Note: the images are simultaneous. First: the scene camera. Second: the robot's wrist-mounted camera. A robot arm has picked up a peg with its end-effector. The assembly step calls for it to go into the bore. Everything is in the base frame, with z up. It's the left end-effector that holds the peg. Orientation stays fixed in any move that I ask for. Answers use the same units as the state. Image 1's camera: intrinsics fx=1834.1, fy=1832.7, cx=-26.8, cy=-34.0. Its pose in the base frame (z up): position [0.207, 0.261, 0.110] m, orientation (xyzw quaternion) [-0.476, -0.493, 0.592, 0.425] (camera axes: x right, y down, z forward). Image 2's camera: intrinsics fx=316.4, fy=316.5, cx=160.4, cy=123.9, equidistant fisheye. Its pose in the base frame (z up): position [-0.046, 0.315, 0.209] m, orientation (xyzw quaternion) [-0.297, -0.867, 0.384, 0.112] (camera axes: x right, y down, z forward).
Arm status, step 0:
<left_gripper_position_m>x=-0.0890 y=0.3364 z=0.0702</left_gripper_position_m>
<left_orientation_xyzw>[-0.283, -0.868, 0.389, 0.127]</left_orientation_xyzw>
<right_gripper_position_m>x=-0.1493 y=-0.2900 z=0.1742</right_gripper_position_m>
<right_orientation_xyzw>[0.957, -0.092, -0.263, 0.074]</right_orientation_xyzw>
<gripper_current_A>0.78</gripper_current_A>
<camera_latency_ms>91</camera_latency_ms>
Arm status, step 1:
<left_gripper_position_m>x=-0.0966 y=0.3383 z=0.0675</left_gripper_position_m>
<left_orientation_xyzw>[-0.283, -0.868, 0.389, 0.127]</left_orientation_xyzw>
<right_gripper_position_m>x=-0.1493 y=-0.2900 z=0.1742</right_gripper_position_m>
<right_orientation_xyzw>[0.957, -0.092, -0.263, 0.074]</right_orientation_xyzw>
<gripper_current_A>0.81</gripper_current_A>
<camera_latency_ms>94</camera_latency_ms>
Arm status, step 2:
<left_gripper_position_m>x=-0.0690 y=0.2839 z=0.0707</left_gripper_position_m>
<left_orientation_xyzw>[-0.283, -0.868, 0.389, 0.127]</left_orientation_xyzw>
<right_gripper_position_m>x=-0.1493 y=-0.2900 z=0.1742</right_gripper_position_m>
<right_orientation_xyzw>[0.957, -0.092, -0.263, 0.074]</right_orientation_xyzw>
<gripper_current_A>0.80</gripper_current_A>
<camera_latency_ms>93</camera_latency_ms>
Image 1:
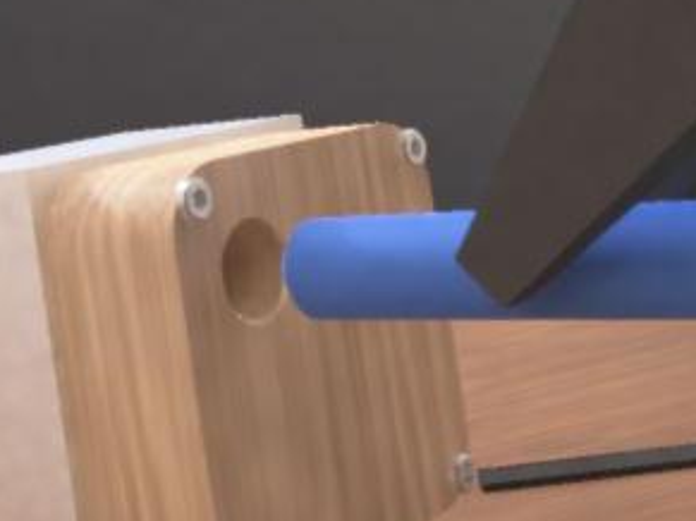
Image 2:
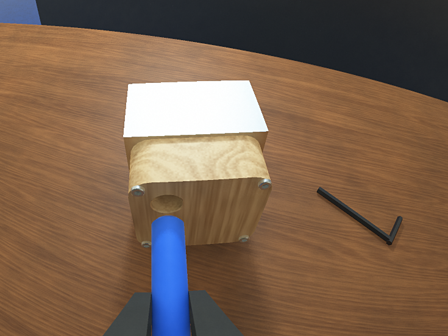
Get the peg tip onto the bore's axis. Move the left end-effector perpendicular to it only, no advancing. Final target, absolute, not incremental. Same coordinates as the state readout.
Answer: x=-0.0690 y=0.2839 z=0.0707
